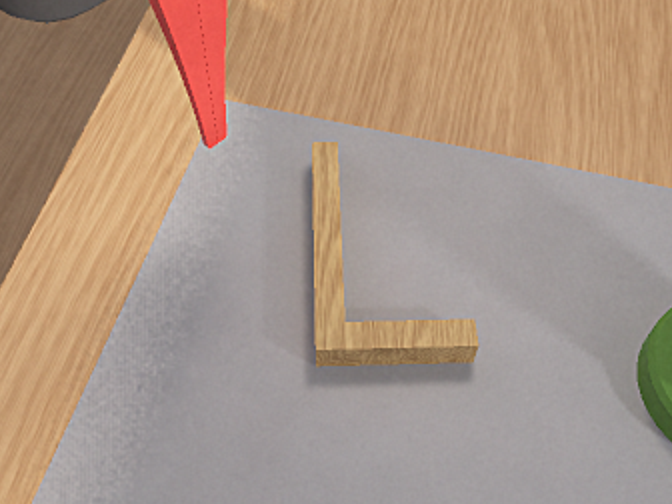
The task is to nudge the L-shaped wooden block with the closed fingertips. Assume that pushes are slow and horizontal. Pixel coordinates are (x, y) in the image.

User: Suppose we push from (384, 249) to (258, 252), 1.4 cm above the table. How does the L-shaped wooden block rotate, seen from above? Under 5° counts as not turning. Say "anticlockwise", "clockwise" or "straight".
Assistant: anticlockwise
